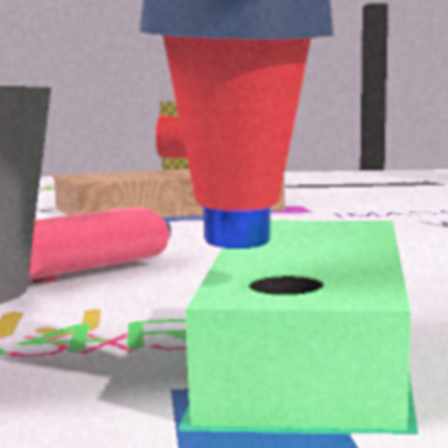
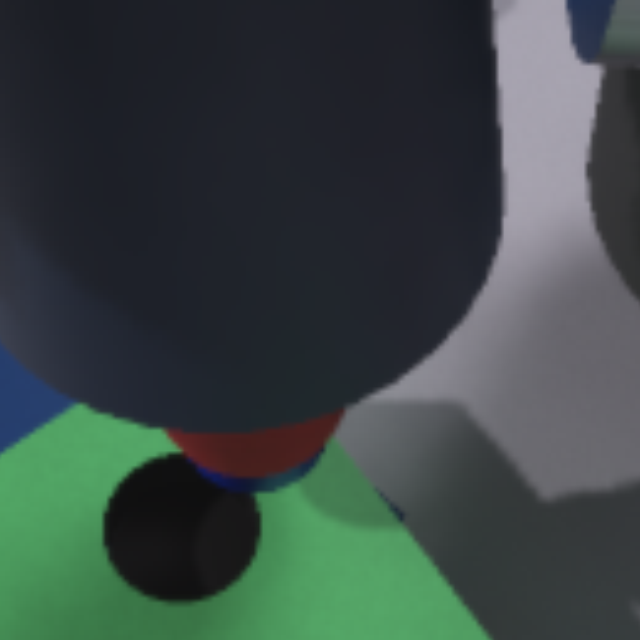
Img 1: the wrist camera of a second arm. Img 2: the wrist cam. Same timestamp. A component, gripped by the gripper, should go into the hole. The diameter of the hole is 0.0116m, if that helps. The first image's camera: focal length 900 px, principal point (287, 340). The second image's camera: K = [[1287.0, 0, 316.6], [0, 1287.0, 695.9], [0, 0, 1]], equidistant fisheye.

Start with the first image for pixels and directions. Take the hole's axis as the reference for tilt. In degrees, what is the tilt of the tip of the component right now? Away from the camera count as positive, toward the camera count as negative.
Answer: +3°
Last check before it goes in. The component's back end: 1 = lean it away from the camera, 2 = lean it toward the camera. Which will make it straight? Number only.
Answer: 1
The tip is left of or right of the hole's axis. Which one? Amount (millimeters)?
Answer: left, 7 mm
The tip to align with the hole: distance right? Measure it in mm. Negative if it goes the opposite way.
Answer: 7
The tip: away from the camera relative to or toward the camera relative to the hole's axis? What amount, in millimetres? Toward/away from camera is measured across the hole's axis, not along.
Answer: 0 mm
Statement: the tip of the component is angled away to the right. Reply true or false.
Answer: false
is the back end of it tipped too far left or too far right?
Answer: right
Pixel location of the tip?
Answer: (237, 240)
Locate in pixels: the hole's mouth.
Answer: (286, 285)
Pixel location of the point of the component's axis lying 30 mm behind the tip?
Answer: (237, 28)
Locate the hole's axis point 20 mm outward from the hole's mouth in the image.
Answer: (284, 152)
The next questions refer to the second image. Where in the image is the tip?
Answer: (256, 427)
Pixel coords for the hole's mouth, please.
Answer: (181, 526)
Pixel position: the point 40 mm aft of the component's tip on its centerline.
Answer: (210, 43)
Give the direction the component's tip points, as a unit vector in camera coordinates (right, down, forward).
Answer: [0.00, 0.20, 0.98]
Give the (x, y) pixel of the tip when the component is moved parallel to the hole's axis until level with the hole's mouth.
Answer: (255, 464)
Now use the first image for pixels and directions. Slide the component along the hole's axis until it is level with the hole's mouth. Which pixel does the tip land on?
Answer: (238, 286)
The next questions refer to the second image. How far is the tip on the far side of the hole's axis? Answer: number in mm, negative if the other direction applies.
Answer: 4
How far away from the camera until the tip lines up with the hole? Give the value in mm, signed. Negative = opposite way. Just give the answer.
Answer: -4
